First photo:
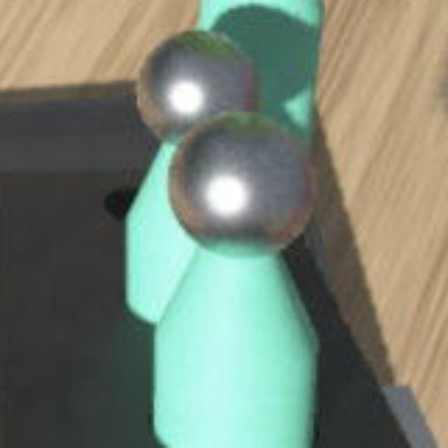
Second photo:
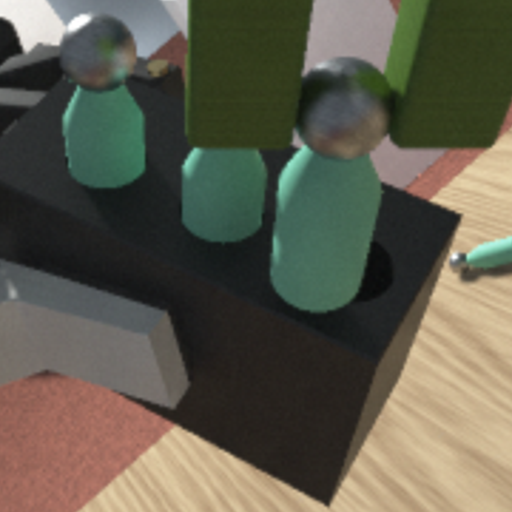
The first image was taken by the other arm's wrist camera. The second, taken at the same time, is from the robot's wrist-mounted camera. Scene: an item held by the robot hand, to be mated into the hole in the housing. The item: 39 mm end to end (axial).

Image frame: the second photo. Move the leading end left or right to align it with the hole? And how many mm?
right, 4.6 mm
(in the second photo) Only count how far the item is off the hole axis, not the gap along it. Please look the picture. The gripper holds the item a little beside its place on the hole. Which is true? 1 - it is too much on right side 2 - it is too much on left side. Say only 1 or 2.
2
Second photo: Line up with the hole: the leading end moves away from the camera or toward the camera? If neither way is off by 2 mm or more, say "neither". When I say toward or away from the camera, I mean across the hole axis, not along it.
away
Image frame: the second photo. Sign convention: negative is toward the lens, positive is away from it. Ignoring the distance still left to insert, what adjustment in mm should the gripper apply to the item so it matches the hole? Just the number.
7.8
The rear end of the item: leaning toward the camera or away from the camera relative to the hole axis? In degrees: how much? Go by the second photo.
toward, 3°
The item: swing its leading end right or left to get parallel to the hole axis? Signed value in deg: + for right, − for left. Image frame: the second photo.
-1
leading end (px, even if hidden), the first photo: x=246, y=167
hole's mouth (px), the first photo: x=164, y=204
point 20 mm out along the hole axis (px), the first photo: x=167, y=37
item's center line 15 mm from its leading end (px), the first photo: x=259, y=39
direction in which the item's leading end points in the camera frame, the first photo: [-0.03, 0.96, 0.28]
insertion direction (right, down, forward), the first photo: [0.03, 0.96, 0.27]
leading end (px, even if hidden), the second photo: x=315, y=276
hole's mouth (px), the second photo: x=349, y=266
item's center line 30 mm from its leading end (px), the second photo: x=340, y=126
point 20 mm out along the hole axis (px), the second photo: x=373, y=173
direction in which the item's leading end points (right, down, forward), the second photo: [0.04, 0.55, 0.83]
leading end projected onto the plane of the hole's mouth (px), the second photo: x=310, y=298
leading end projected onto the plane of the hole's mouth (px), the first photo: x=245, y=211
